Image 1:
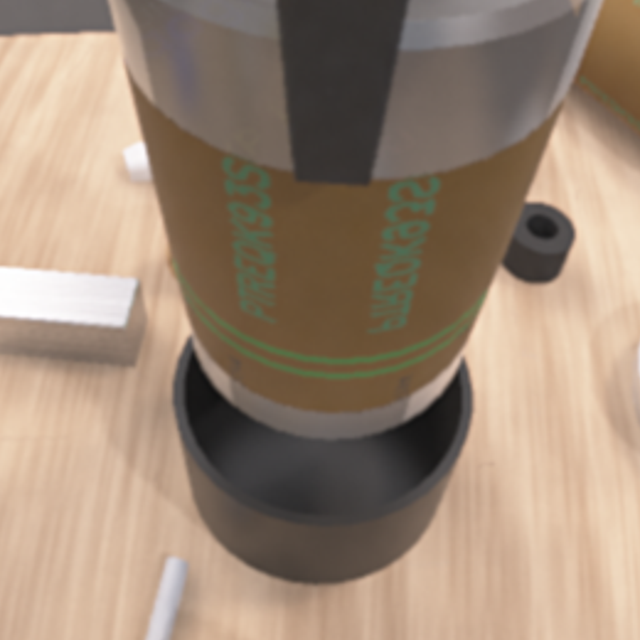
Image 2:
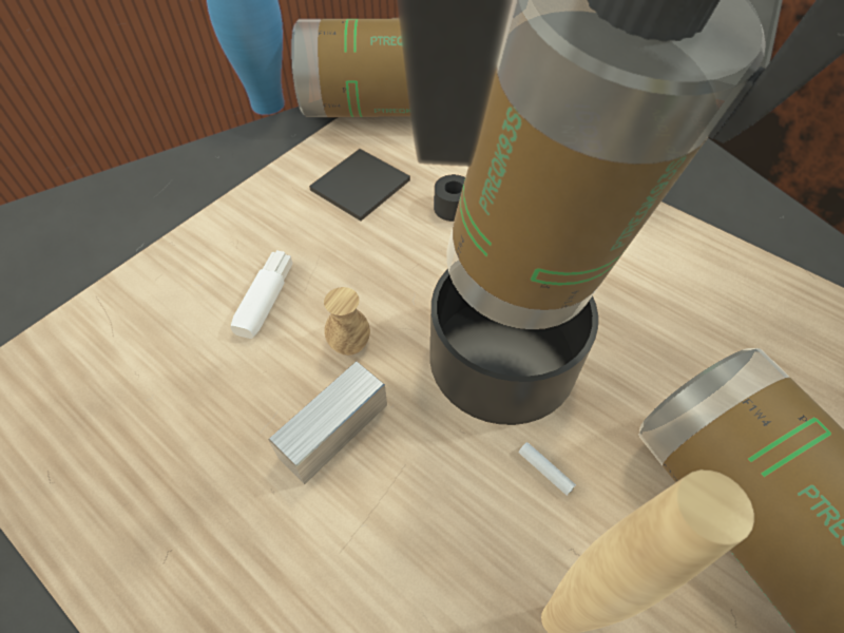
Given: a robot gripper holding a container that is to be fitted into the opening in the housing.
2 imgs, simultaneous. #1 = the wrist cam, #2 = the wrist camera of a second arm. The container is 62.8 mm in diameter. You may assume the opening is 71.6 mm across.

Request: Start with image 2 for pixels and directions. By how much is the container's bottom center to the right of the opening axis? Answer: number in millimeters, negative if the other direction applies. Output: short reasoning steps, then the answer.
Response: Bottom at (519, 265), opening at (513, 308)
Gap along the axis ≈ 29.2 mm
Pushed straight in, it lands at (510, 306)
Its miss has a component of 3.7 px to the left
Scale that way ≈ 2.19 px/mm
Offset = 3.7 / 2.19 = 1.7 mm
Final answer: -1.7

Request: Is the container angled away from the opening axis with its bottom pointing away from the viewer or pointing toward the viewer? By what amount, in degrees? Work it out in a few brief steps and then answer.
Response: Bottom at (519, 265)
50 mm back along its center line: (558, 183)
If it were straight, that would be at (539, 171)
The difference has a component of 6.9 px toward the viewer
At about 1.92 px/mm, that's 6.9 / 1.92 = 3.6 mm
Its tail end leans asin(3.6 / 50) = 4° that way, so its bottom points away from the viewer
Final answer: 4 deg away

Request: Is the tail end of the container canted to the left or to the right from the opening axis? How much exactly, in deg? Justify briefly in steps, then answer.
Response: Bottom at (519, 265)
50 mm back along its center line: (558, 183)
If it were straight, that would be at (539, 171)
The difference has a component of 20.4 px to the right
At about 2.94 px/mm, that's 20.4 / 2.94 = 6.9 mm
Its tail end leans asin(6.9 / 50) = 8° that way, so its bottom points to the left
Final answer: 8 deg right
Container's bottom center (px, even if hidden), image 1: (329, 310)
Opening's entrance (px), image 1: (324, 385)
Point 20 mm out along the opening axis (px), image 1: (328, 340)
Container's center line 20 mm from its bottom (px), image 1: (332, 265)
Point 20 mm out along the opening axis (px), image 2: (520, 281)
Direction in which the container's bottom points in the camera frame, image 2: [-0.11, 0.49, 0.87]
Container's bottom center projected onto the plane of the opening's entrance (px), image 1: (323, 379)
